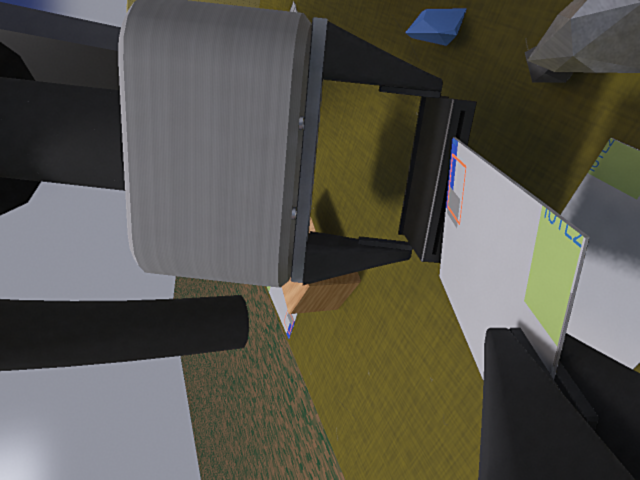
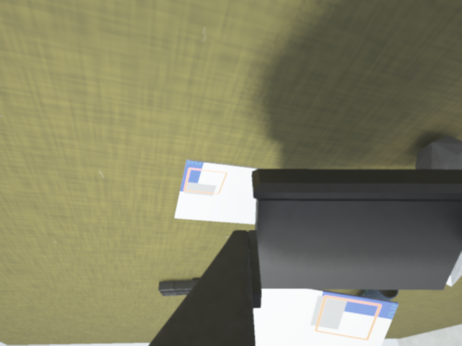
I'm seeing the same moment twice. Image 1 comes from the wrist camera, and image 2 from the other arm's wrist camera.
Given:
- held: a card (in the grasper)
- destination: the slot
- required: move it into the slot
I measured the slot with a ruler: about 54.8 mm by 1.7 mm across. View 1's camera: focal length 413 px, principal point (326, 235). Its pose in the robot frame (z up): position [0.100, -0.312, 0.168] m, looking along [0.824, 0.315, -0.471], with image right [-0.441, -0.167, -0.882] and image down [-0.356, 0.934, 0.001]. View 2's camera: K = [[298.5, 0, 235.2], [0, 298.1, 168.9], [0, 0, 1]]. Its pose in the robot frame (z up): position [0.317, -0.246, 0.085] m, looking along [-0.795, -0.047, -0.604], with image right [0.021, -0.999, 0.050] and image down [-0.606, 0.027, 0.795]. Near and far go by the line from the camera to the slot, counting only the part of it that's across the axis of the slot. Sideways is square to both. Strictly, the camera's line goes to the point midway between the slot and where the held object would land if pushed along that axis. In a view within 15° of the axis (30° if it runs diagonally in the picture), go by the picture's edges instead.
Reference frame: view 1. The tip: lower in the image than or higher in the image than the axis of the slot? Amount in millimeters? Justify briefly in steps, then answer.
Tip at (446, 211), slot at (447, 186)
Gap along the axis ≈ 4.9 mm
Pushed straight in, it lands at (442, 208)
Its miss has a component of 21.4 px toward the bottom of the picture
Scale that way ≈ 2.6 px/mm
Offset = 21.4 / 2.6 = 8.2 mm
=> Lower, 8.2 mm
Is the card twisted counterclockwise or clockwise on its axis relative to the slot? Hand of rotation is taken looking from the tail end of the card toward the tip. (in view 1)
Counterclockwise
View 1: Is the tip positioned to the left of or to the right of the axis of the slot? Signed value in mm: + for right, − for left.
-1.1
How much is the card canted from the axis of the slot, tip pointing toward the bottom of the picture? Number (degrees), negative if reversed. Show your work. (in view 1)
Tip at (446, 211)
50 mm back along its center line: (489, 277)
If it were straight, that would be at (507, 264)
The difference has a component of 13.4 px toward the bottom of the picture
At about 3.62 px/mm, that's 13.4 / 3.62 = 3.7 mm
Its tail end leans asin(3.7 / 50) = 4° that way, so its tip points toward the top of the picture
=> -4
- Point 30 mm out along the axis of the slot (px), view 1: (478, 207)
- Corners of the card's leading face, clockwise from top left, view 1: (452, 141), (454, 141), (442, 272), (439, 272)
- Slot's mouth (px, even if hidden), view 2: (344, 279)
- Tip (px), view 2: (318, 289)
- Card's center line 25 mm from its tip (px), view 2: (305, 338)
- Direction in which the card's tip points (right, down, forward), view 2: [0.08, -0.91, -0.41]
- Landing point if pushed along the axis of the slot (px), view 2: (320, 279)
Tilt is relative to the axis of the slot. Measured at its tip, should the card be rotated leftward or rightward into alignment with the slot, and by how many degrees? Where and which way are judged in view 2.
Leftward, 3°
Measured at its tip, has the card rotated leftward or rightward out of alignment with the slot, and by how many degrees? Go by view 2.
Rightward, 3°
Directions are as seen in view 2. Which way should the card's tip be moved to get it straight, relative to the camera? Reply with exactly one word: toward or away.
toward
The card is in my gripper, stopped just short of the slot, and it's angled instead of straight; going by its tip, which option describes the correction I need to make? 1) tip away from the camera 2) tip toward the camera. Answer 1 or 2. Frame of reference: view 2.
2
